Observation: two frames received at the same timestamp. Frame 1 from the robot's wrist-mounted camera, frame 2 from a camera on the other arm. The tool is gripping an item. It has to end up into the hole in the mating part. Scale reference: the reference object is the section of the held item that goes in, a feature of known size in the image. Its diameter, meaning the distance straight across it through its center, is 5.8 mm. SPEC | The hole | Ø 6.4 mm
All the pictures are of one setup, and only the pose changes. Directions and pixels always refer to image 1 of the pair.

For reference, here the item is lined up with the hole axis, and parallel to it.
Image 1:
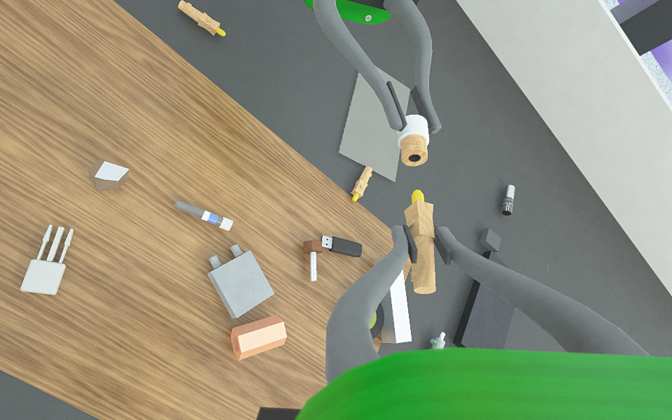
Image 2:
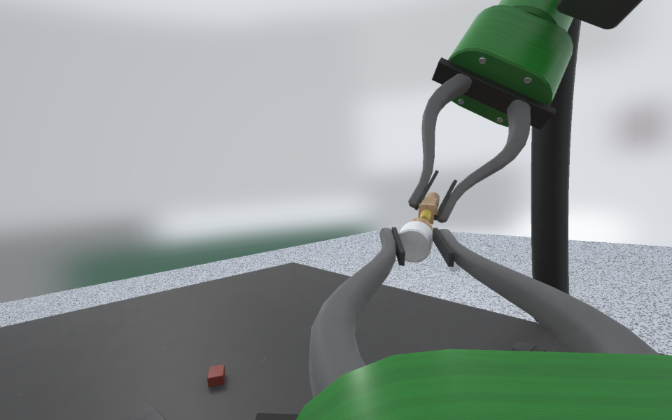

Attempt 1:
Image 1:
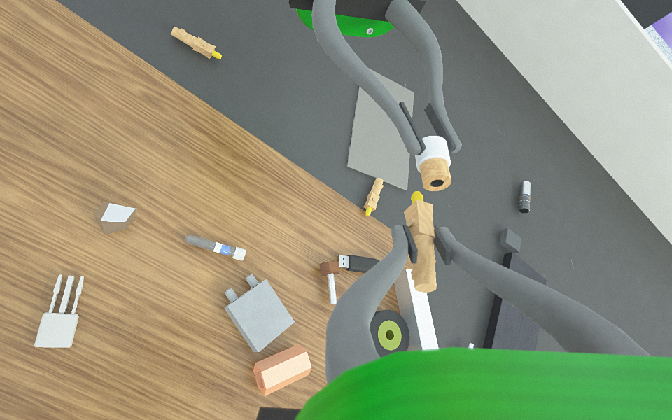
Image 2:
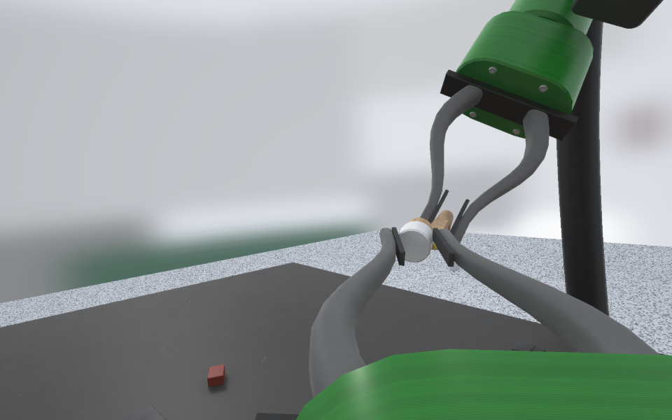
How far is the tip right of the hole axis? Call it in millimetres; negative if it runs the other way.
-10

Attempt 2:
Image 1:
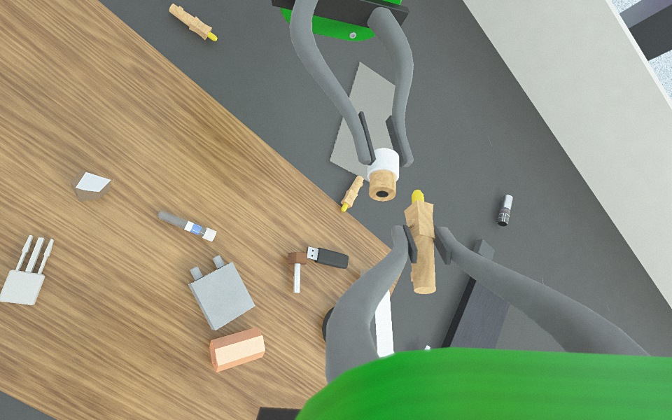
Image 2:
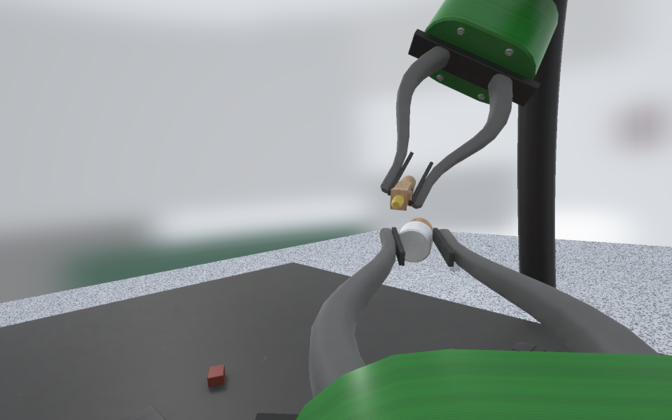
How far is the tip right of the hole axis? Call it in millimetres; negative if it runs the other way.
17

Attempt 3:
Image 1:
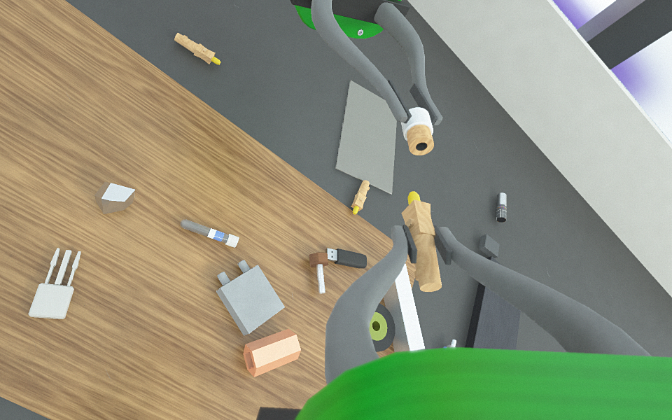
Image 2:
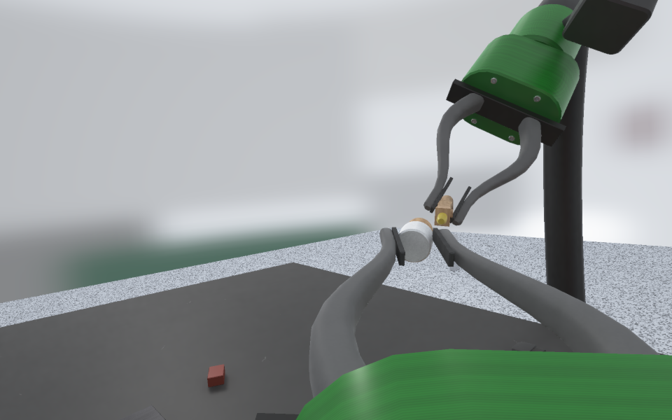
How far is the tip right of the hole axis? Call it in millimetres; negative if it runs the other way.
-9

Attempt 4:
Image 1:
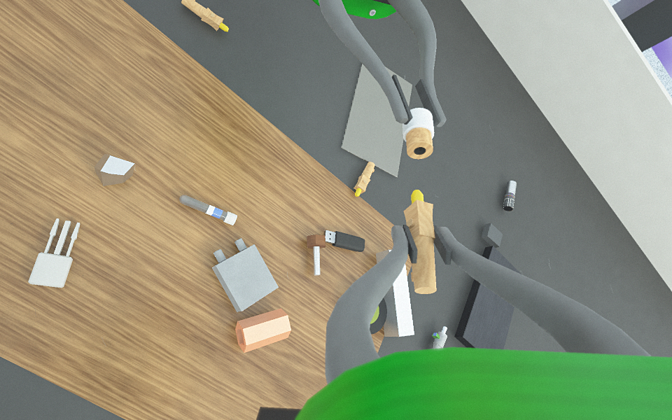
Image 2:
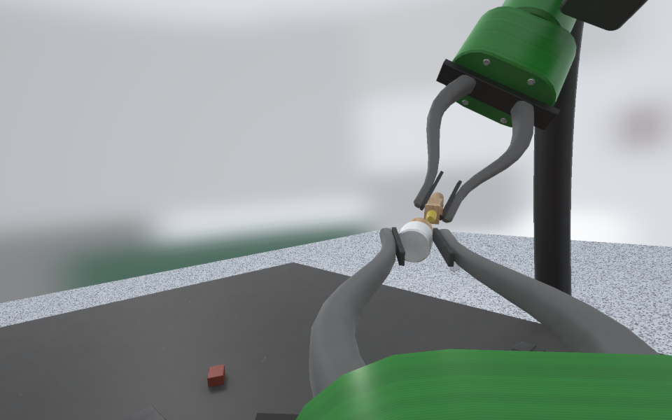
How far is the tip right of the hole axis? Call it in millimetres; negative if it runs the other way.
-3
